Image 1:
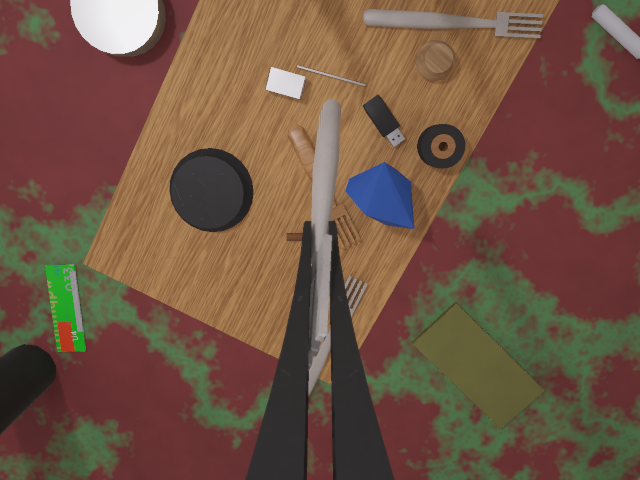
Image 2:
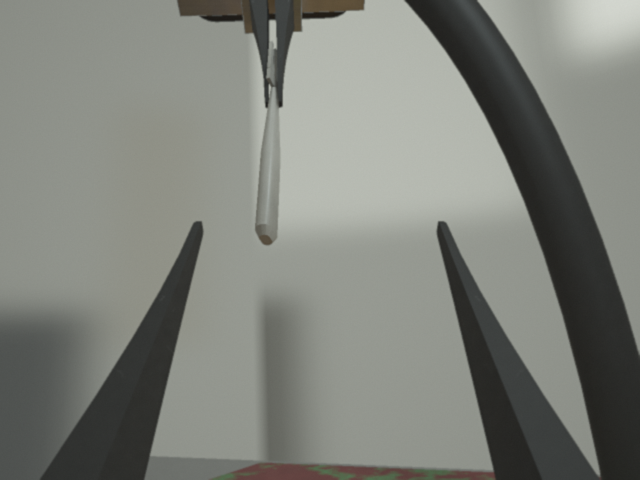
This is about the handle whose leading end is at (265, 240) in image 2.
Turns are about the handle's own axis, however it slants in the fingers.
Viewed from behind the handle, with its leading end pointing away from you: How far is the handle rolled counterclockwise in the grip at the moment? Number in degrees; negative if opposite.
-18.7
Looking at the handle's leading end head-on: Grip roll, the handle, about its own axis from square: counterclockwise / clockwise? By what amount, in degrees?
18.7 degrees counterclockwise
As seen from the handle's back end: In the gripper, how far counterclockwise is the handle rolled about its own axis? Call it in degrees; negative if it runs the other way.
-18.7
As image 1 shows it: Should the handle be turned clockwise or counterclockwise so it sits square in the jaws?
Counterclockwise
